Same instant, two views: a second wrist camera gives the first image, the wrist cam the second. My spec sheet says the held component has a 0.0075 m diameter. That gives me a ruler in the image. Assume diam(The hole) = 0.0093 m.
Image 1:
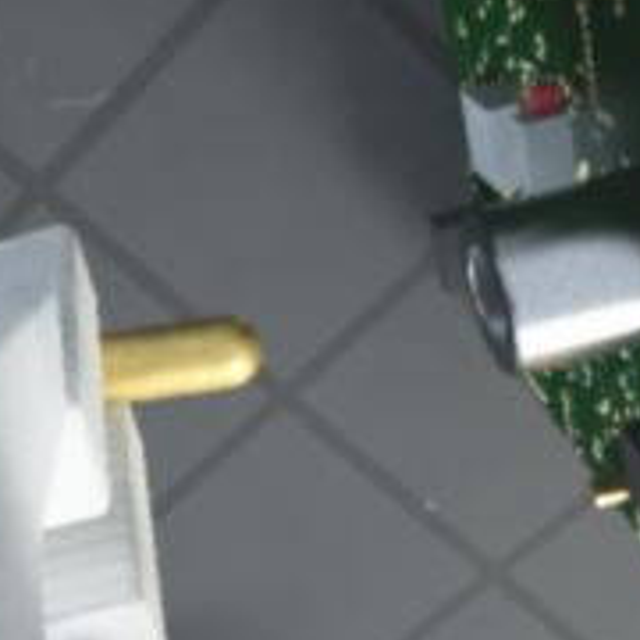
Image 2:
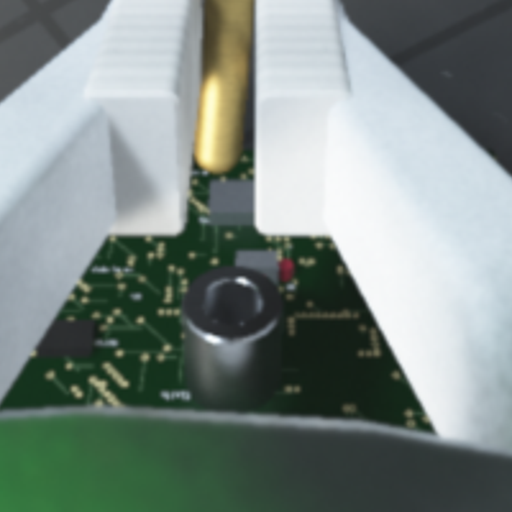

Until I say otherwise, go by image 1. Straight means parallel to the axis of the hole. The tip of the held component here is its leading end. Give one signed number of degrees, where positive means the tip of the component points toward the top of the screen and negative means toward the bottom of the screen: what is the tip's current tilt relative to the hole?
-6

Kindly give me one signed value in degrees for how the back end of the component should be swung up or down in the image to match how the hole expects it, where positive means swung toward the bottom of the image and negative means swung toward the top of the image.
+6°

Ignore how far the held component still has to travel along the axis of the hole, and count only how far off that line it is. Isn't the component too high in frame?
Yes

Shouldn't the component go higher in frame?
No

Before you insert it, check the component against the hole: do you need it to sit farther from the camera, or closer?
Closer
